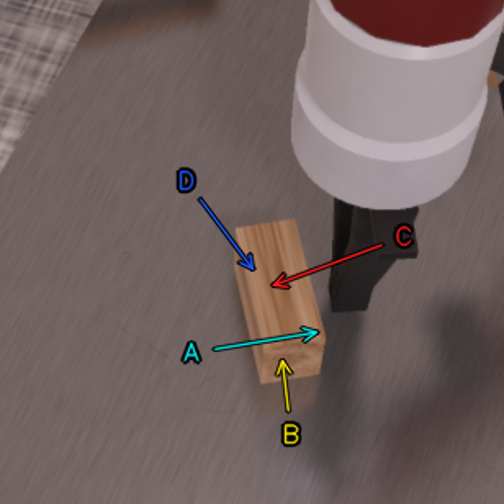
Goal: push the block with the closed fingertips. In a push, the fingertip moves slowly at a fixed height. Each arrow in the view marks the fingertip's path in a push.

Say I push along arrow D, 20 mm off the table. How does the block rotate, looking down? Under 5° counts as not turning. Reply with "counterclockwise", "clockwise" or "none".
none
